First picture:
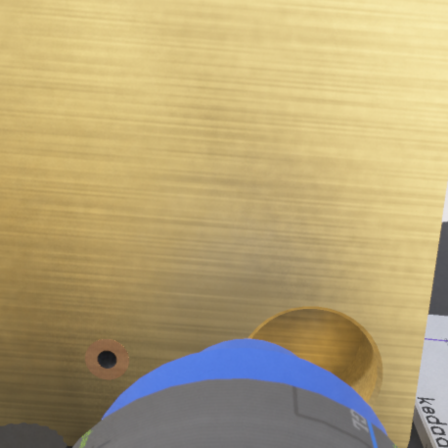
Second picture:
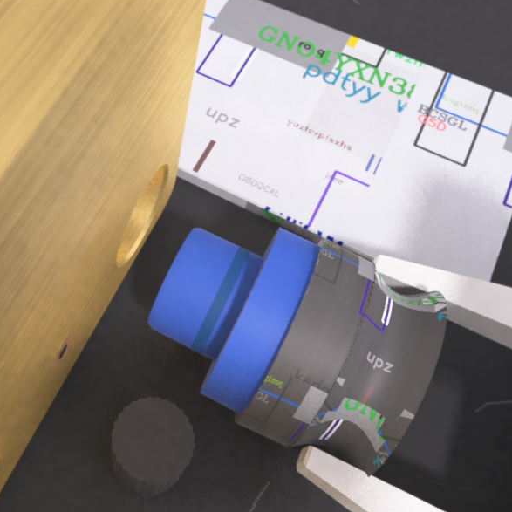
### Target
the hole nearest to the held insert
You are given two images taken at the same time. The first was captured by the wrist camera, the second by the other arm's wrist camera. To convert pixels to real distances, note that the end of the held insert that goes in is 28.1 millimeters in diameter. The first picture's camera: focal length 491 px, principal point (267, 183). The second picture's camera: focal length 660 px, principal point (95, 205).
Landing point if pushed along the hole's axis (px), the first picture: (249, 363)
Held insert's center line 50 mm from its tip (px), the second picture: (363, 370)
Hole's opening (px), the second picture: (143, 216)
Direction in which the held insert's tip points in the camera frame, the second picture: [-0.88, -0.42, 0.23]
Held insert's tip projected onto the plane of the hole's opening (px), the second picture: (121, 251)
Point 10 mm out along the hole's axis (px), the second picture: (177, 232)
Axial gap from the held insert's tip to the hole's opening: 14.4 mm
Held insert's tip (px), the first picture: (246, 406)
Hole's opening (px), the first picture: (309, 375)
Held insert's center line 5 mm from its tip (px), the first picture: (245, 425)

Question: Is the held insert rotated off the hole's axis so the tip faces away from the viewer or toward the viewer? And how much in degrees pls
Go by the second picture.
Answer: Toward, 1.5°
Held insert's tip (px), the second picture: (171, 275)
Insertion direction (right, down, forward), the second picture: [-0.87, -0.42, 0.25]

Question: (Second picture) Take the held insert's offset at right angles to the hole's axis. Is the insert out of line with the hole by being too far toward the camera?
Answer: Yes

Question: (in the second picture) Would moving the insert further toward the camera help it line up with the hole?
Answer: No
